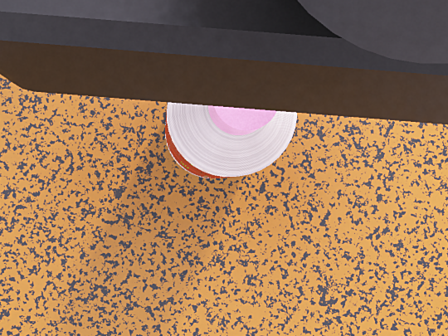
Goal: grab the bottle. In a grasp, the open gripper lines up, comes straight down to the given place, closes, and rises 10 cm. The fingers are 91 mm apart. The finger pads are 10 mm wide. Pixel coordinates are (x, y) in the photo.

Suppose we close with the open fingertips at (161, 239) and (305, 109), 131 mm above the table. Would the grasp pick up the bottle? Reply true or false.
false
